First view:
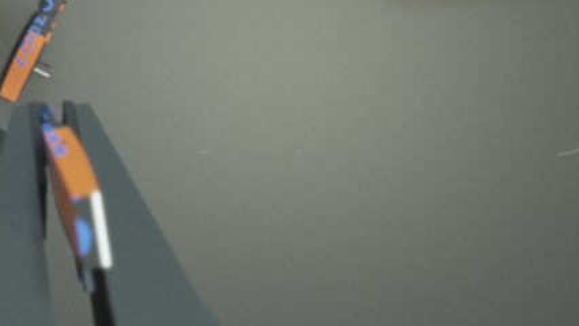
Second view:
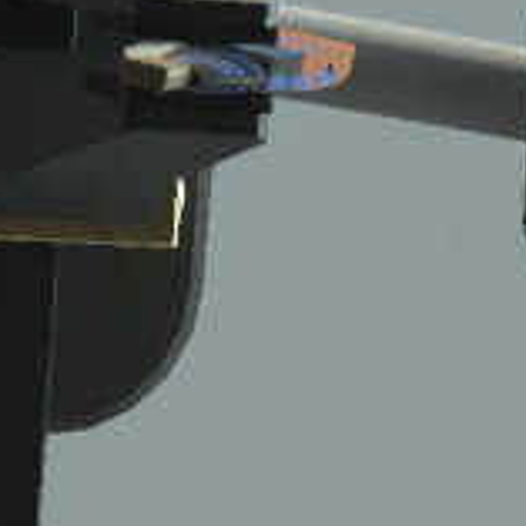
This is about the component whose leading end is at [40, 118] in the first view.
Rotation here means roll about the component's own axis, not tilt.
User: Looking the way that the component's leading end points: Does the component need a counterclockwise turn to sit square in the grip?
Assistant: No
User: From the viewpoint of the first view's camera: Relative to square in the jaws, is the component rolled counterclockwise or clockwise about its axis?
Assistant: Counterclockwise
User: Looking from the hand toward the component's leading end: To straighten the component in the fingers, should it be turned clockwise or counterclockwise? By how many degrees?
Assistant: 8° clockwise
